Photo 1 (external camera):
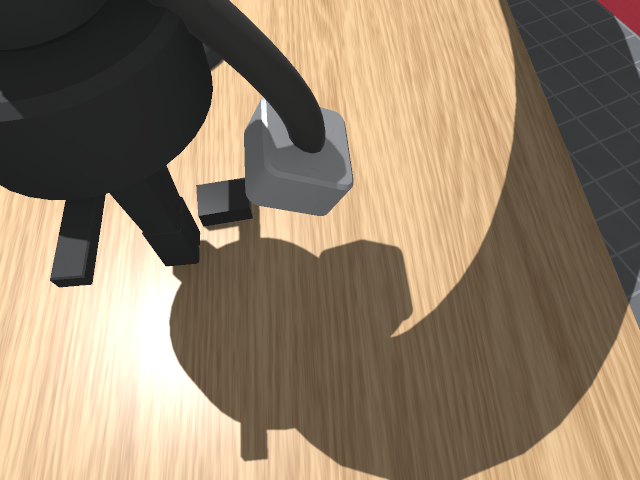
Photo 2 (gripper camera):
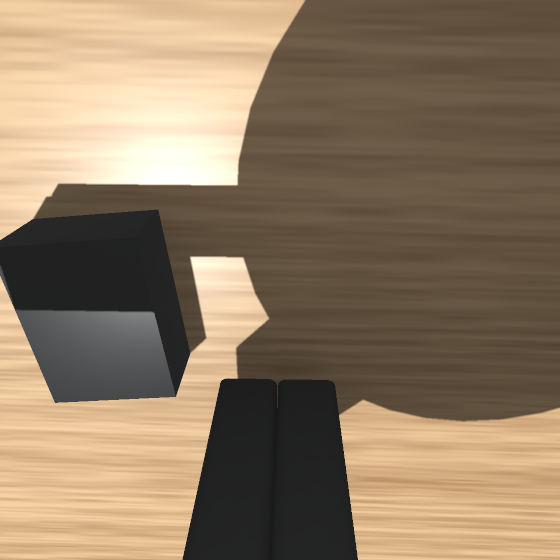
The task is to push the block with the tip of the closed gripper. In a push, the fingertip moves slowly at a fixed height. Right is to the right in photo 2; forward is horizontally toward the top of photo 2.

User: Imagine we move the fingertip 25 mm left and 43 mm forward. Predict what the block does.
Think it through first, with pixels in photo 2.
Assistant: The push goes from (277, 416) to (94, 179).
In photo 2, it goes mostly up.
The center of mass is at (105, 308).
The push's line passes right of the center of mass.
Pushing up, right of the center of mass, turns it counterclockwise.
Answer: It slides, and turns counterclockwise by about 15° (seen from above).
